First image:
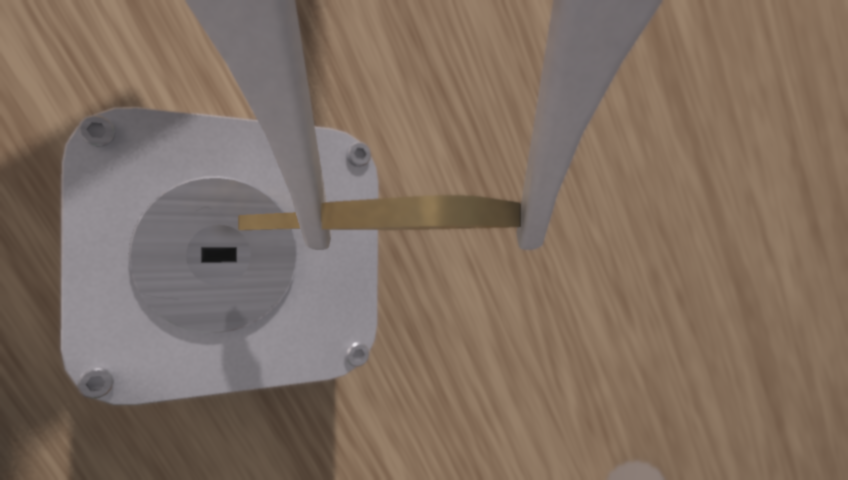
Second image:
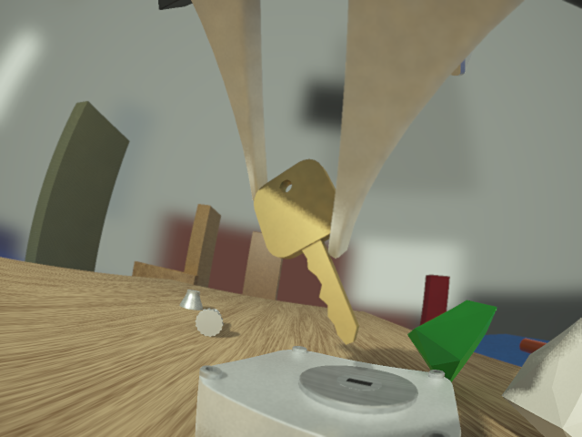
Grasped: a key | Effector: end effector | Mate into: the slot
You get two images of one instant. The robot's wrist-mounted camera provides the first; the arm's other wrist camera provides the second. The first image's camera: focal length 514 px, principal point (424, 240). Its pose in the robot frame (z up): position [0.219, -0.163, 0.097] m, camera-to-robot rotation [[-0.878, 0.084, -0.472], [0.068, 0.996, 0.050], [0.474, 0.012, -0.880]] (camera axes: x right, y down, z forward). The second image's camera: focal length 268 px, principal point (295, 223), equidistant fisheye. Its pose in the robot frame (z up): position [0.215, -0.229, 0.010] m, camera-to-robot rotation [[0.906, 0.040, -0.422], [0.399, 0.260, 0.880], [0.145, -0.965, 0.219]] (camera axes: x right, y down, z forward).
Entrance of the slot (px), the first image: (219, 254)
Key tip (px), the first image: (242, 223)
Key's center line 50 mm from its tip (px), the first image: (493, 213)
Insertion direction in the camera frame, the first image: [-0.47, -0.01, 0.88]
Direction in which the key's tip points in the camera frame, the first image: [-0.86, 0.01, 0.51]
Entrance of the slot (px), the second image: (359, 382)
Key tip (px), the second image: (350, 342)
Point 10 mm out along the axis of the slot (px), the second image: (365, 347)
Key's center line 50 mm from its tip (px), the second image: (284, 179)
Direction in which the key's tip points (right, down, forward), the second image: [0.33, 0.84, -0.42]
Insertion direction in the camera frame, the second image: [-0.14, 0.96, -0.22]
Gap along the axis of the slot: 11.9 mm
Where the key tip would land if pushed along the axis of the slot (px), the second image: (342, 386)
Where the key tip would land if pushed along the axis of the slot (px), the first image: (232, 224)
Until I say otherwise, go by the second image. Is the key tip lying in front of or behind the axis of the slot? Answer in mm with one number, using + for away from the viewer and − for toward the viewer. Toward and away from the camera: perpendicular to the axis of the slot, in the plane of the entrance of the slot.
-5.5
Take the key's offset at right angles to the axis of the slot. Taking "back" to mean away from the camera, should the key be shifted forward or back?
back
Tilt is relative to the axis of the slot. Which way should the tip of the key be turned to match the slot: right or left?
Left
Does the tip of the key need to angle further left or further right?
Further left
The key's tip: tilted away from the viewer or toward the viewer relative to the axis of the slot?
Toward
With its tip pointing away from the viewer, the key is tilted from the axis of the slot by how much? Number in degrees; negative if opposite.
-6.5
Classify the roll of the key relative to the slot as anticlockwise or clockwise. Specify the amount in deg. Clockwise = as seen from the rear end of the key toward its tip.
Anticlockwise, 0.8 degrees
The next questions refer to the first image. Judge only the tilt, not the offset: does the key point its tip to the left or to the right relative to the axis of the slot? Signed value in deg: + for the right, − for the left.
-30.9
